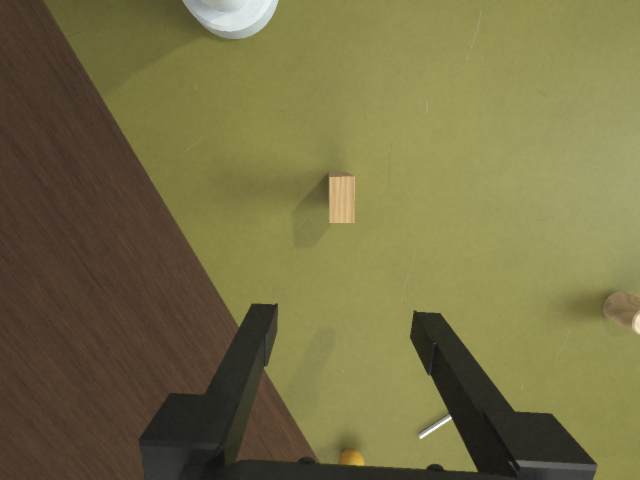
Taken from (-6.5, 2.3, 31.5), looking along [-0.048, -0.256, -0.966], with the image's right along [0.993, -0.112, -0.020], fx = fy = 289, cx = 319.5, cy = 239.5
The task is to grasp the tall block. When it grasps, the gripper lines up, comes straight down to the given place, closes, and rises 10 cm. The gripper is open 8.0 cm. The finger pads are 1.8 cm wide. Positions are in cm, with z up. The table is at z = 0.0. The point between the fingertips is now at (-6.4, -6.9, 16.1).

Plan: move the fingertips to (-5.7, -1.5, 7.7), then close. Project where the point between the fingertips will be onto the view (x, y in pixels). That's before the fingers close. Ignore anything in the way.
(340, 207)

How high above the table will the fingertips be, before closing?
7.7 cm

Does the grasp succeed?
Yes.

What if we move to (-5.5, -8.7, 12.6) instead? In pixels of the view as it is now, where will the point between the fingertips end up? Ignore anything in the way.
(356, 315)

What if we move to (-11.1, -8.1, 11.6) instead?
(281, 308)

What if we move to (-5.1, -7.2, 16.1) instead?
(367, 322)

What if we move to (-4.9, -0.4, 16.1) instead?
(362, 209)

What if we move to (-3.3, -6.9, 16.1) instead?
(397, 315)

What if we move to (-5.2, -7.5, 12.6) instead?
(359, 300)

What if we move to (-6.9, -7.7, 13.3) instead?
(335, 309)

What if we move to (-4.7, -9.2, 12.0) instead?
(366, 317)
